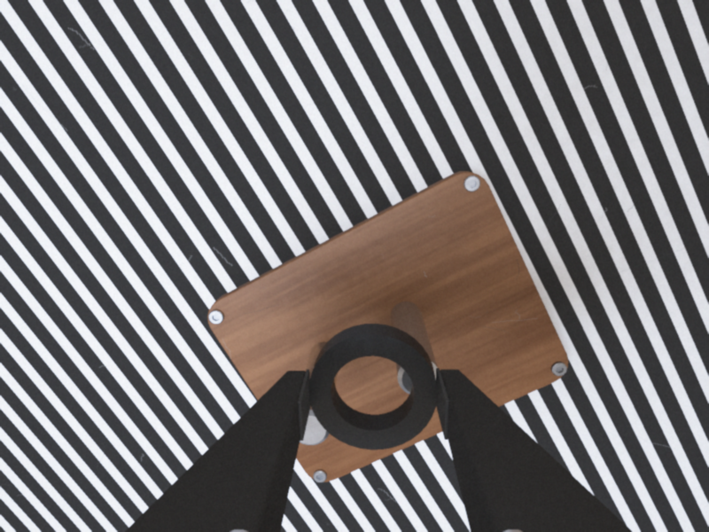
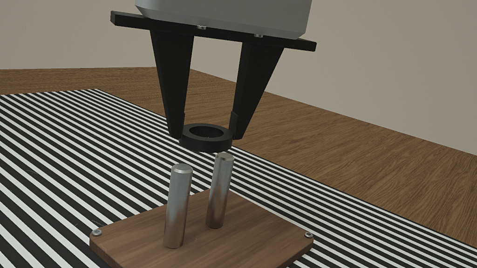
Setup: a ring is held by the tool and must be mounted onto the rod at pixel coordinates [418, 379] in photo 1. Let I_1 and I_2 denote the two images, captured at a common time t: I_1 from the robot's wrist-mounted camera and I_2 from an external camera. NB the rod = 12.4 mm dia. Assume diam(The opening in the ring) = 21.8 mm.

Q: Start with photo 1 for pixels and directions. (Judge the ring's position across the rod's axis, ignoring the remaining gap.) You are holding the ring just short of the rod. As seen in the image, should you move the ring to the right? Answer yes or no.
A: Yes

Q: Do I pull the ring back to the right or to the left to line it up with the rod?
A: right

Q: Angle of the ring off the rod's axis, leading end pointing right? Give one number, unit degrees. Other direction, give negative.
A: 2.3

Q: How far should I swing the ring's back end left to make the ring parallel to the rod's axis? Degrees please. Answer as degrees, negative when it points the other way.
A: -2.3

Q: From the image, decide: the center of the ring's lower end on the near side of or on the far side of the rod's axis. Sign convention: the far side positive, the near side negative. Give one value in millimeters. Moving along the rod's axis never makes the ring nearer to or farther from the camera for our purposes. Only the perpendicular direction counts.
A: -5.0

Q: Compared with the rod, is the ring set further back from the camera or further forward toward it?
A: Further forward

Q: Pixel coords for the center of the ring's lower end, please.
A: (373, 379)

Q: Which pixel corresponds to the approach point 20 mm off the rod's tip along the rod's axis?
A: (427, 418)

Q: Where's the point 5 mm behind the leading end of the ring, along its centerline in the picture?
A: (372, 389)

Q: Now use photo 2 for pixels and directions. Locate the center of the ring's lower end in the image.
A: (205, 142)

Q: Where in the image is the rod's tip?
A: (225, 155)

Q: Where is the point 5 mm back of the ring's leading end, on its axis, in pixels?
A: (206, 135)

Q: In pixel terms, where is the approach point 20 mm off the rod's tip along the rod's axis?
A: (230, 126)

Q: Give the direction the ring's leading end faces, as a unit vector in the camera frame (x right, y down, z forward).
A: [-0.12, 0.94, 0.32]

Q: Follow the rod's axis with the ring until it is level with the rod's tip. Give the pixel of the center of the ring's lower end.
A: (203, 153)

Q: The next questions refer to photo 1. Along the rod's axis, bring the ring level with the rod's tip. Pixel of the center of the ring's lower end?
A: (373, 368)
